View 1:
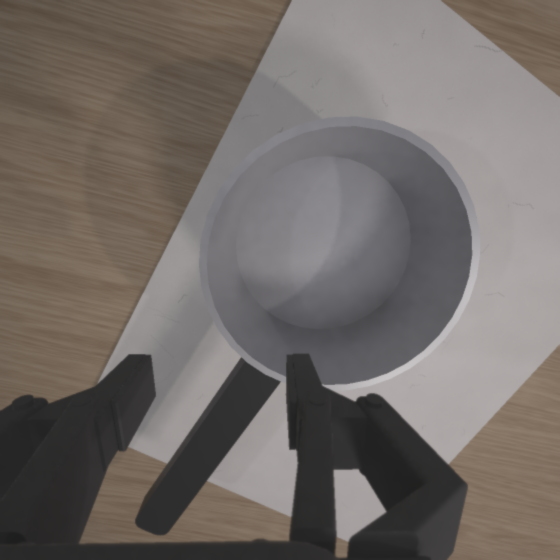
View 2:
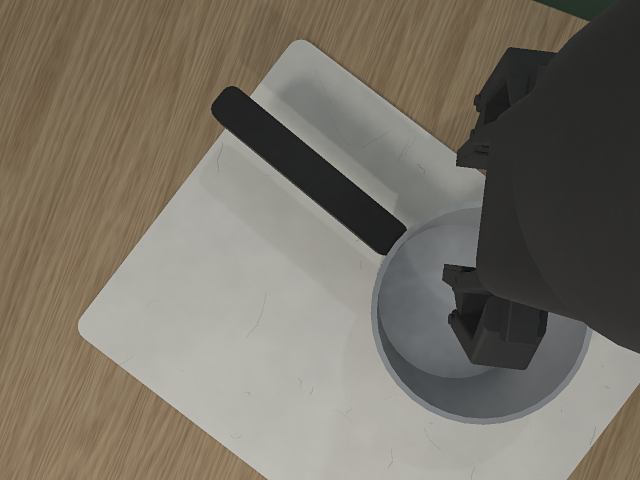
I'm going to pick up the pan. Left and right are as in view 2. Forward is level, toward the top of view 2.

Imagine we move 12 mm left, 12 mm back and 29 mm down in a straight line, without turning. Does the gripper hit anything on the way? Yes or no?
No
